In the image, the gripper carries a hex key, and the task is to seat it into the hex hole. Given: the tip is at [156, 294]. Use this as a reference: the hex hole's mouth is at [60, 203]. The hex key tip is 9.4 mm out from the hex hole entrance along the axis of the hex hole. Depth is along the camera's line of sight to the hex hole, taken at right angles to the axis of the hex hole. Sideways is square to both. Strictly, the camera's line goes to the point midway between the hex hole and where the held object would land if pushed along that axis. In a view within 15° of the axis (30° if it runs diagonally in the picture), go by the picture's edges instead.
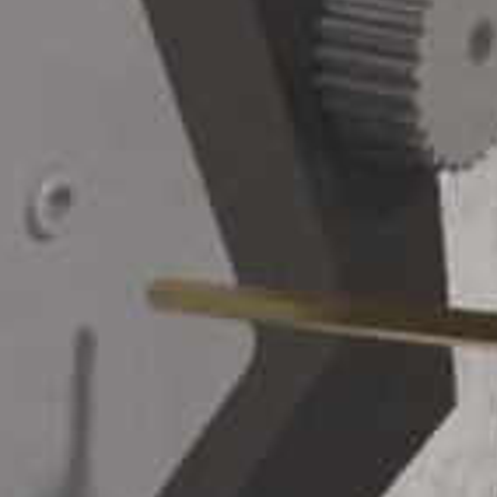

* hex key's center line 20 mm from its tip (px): [291, 309]
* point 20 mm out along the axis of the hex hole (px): [220, 242]
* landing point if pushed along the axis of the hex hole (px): [84, 275]
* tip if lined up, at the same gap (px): [134, 221]
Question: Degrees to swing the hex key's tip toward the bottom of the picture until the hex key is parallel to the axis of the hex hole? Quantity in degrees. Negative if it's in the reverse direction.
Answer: -5
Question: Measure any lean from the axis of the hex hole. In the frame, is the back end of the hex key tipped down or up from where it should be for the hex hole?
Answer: up
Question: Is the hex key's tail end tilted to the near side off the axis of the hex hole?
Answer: yes
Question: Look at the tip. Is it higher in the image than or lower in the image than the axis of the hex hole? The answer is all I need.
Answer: lower
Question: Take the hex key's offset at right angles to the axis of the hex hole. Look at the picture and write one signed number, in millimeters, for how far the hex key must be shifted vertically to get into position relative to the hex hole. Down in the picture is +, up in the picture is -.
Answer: -6.3 mm
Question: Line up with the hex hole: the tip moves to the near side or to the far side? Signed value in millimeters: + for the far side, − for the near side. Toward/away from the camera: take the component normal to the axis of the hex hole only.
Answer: -7.8
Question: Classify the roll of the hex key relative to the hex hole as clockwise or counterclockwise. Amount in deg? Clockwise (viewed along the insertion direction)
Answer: Can't tell exactly from this view: probably between 21 degrees clockwise and 20 degrees counterclockwise. A closer look or another angle would help.
